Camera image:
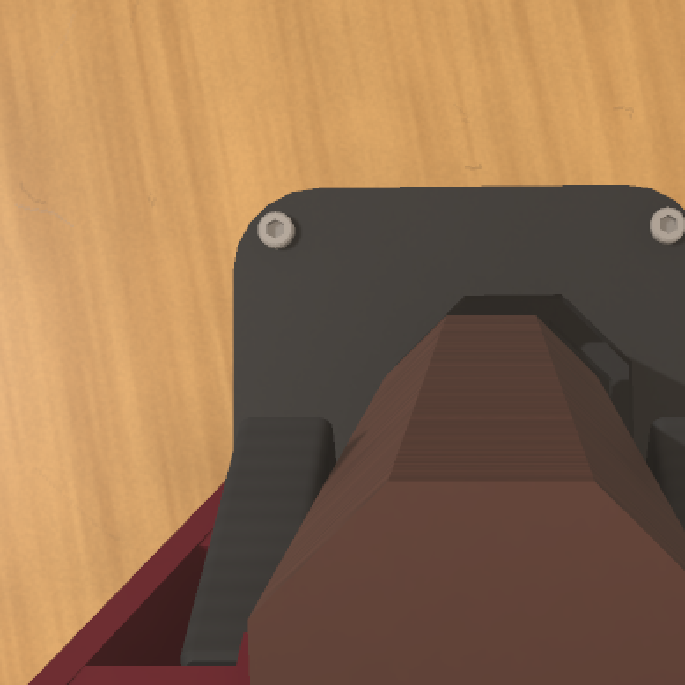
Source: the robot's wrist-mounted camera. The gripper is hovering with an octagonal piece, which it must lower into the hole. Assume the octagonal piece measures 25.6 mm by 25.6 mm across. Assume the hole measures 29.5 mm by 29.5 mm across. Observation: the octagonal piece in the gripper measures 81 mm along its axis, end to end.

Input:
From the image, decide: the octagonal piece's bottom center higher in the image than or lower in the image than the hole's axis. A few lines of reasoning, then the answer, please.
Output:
Bottom at (491, 421), hole at (515, 411)
Gap along the axis ≈ 4.8 mm
Pushed straight in, it lands at (490, 424)
Its miss has a component of 12.5 px down in the image
Scale that way ≈ 7.99 px/mm
Offset = 12.5 / 7.99 = 1.6 mm
Final answer: Lower
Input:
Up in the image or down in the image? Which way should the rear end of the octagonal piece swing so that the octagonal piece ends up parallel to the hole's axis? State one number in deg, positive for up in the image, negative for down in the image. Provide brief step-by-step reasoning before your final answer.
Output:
Bottom at (491, 421)
50 mm back along its center line: (491, 544)
If it were straight, that would be at (502, 375)
The difference has a component of 168.1 px down in the image
At about 12.73 px/mm, that's 168.1 / 12.73 = 13.2 mm
Its rear end leans asin(13.2 / 50) = 15° that way, so its bottom points up in the image
Final answer: +15
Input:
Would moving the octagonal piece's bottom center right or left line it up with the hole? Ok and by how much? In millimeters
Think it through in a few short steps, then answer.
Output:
Bottom at (491, 421), hole at (515, 411)
Gap along the axis ≈ 4.8 mm
Pushed straight in, it lands at (490, 424)
Its miss has a component of 24.8 px left
Scale that way ≈ 8.01 px/mm
Offset = 24.8 / 8.01 = 3.1 mm
Final answer: 3.1 mm right
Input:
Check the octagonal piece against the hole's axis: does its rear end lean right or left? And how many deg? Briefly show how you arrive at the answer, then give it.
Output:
Bottom at (491, 421)
50 mm back along its center line: (491, 544)
If it were straight, that would be at (502, 375)
The difference has a component of 11.0 px left
At about 12.72 px/mm, that's 11.0 / 12.72 = 0.9 mm
Its rear end leans asin(0.9 / 50) = 1° that way, so its bottom points right
Final answer: 1° left
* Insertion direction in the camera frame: [-0.02, 0.08, 1.00]
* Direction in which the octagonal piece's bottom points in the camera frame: [0.00, -0.19, 0.98]
